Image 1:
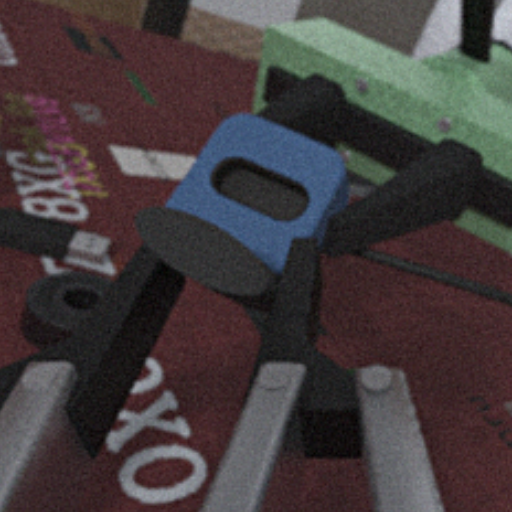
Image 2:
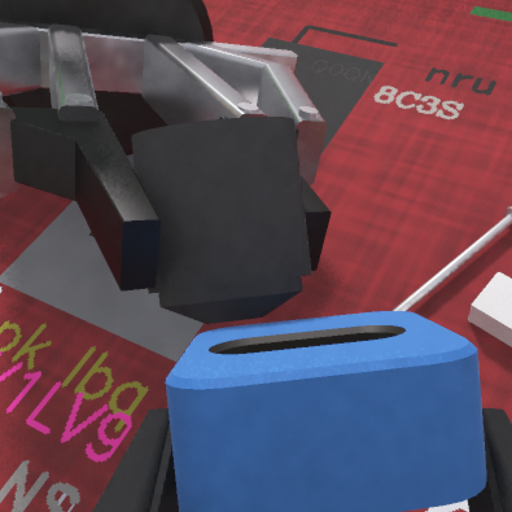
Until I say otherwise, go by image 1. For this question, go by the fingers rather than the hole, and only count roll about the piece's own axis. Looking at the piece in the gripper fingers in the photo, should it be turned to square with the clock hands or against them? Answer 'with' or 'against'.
against
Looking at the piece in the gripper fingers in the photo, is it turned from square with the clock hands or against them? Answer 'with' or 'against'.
with
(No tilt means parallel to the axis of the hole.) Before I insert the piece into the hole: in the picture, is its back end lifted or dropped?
Dropped
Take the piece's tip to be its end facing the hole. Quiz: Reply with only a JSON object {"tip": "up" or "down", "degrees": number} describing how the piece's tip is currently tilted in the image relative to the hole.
{"tip": "up", "degrees": 5}
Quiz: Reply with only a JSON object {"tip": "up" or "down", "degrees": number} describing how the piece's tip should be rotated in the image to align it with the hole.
{"tip": "down", "degrees": 5}
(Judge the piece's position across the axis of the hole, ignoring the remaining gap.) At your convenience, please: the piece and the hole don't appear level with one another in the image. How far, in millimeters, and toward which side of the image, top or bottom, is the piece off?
Toward the bottom, 24.7 mm
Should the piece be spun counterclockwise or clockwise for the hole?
Counterclockwise
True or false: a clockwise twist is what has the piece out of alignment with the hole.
True
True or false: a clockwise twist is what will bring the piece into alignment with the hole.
False
